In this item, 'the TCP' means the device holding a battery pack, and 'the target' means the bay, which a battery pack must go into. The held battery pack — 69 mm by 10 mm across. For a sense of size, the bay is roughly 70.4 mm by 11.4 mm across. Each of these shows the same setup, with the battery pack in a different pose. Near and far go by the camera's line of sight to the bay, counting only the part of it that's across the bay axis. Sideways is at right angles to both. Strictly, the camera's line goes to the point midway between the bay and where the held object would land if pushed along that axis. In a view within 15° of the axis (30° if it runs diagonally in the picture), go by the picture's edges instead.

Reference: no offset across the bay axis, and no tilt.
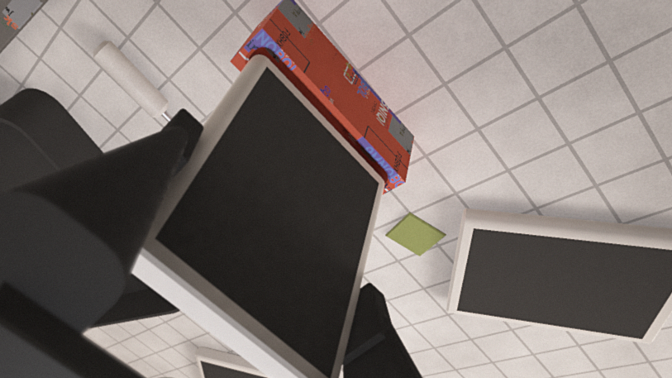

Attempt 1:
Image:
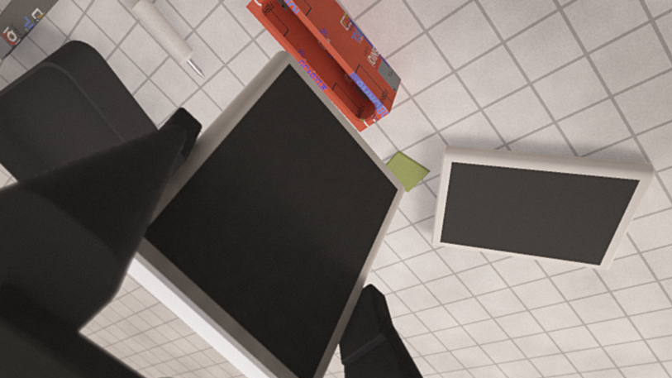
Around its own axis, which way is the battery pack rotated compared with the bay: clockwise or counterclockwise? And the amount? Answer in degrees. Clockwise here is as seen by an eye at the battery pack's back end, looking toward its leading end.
0 degrees

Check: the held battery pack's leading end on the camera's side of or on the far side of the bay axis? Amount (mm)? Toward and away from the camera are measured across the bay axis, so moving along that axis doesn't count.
12.5 mm to the camera's side

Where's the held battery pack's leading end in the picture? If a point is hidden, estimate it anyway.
(341, 127)

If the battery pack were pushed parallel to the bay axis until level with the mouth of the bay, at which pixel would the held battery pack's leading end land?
(371, 58)

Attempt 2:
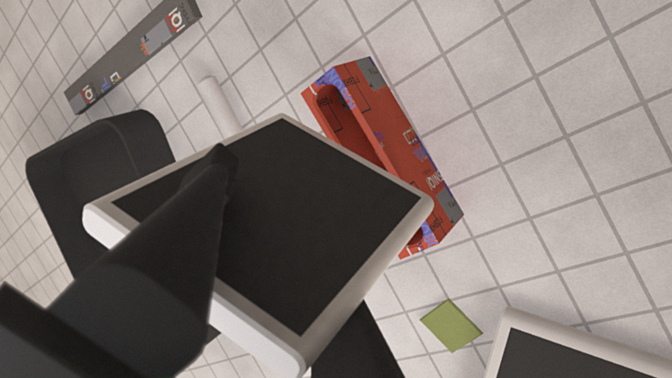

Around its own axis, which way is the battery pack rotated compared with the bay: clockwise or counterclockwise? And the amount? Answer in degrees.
31 degrees counterclockwise

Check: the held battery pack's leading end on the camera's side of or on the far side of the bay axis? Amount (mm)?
0.0 mm

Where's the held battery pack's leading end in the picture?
(349, 162)

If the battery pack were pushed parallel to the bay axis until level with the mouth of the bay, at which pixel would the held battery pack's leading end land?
(361, 156)

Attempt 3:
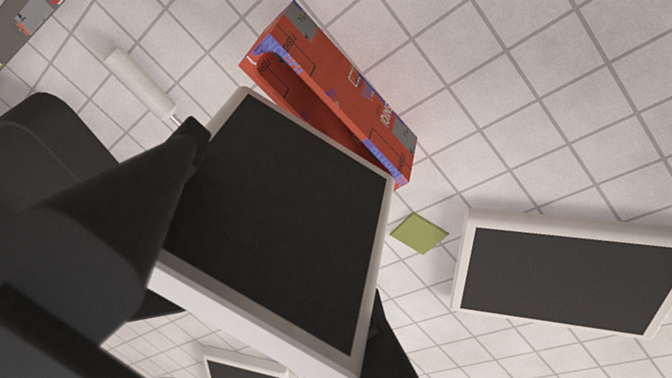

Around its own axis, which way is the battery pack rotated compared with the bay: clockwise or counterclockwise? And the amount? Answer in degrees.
17 degrees counterclockwise

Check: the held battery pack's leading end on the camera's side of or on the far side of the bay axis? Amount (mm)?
3.2 mm to the far side

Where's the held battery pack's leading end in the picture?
(314, 140)

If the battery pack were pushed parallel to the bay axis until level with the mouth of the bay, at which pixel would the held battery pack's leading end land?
(319, 130)
